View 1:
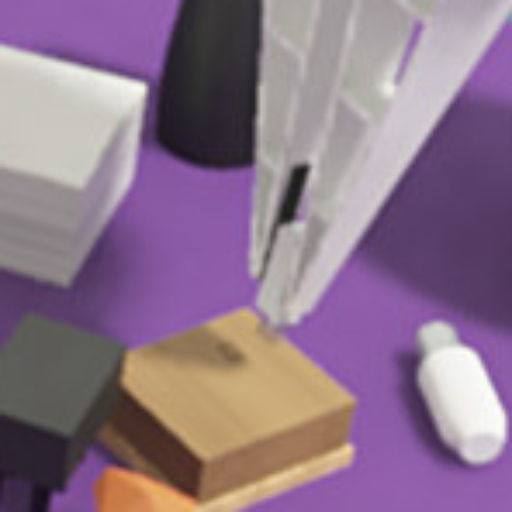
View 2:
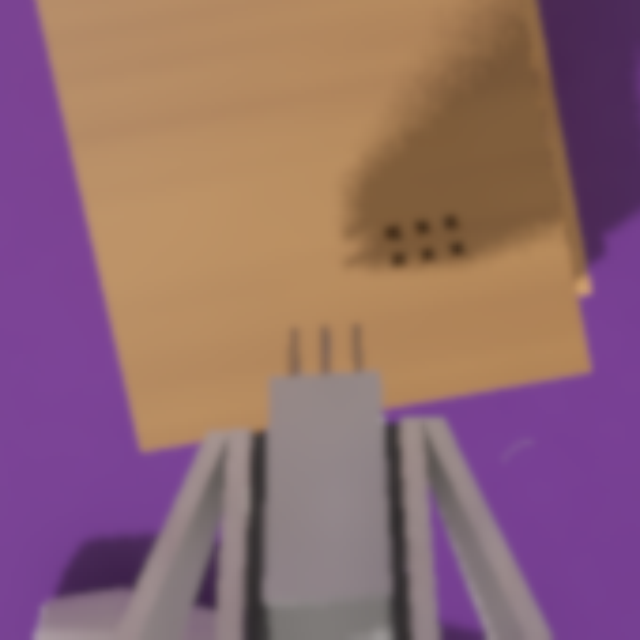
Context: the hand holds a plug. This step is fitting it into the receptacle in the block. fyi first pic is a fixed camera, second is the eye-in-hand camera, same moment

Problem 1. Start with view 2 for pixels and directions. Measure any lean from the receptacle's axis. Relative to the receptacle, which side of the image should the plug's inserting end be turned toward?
Right
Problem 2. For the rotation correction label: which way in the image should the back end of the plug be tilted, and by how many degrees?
Left, 1.7°
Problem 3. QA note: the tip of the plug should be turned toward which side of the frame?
Right
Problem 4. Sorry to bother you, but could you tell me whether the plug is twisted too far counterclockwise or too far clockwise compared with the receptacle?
Clockwise
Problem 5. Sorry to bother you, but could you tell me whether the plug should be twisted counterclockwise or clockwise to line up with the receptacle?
Counterclockwise
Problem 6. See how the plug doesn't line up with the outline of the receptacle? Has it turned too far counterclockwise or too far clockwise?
clockwise
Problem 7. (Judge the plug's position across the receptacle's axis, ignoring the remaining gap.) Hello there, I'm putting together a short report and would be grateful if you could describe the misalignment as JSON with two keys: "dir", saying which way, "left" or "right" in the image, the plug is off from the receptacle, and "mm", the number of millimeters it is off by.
{"dir": "left", "mm": 8}
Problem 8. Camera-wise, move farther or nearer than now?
Nearer
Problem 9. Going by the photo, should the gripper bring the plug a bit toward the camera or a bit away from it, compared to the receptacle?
A bit toward the camera, 4 mm.
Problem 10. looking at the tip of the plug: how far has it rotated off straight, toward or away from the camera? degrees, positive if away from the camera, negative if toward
-7.3°
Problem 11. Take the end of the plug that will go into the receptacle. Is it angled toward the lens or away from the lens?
Toward the lens
